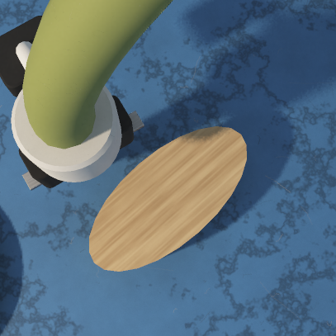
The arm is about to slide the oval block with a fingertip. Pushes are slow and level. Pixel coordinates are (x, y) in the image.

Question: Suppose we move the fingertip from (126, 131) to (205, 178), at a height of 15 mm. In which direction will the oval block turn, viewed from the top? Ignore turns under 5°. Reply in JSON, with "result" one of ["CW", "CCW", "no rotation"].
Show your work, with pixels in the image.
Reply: In the image, it goes mostly right.
The center of mass is at (168, 200).
The push's line passes above the center of mass.
Pushing right, above the center of mass, turns it clockwise.
Answer: {"result": "CW"}
